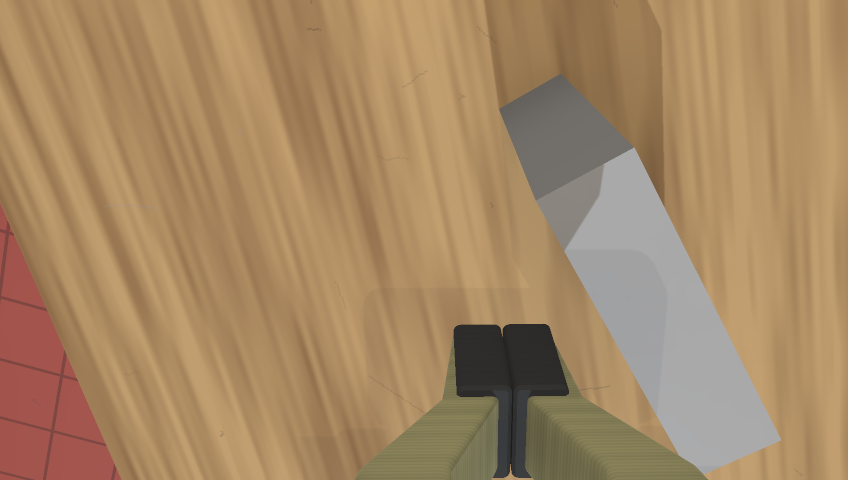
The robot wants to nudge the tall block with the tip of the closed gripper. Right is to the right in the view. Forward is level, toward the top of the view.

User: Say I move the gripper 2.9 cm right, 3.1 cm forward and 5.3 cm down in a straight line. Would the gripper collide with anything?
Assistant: Yes
